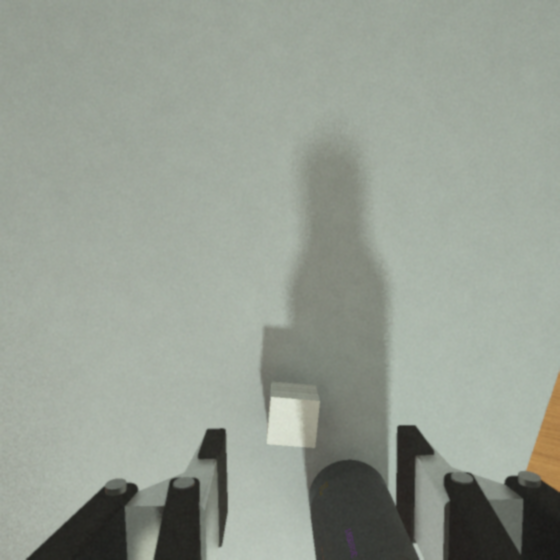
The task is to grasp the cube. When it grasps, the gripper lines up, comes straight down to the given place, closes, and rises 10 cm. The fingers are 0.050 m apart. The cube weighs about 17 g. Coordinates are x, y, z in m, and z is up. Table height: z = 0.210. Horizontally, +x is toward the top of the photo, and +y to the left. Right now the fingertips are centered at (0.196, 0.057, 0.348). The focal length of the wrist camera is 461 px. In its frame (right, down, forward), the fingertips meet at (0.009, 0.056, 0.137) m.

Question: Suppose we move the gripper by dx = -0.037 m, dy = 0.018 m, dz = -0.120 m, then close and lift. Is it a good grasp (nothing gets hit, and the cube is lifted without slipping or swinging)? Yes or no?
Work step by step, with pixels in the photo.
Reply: Open fingertips: (218, 425) and (306, 423)
Their height above the table: 0.018 m
Way in: a finger hits the cube at (317, 407).
Answer: No

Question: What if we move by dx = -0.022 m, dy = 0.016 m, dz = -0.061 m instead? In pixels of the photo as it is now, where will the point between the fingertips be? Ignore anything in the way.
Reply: (262, 446)

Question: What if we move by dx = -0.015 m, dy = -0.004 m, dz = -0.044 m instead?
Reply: (311, 447)

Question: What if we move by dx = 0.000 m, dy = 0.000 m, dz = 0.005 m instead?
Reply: (313, 477)
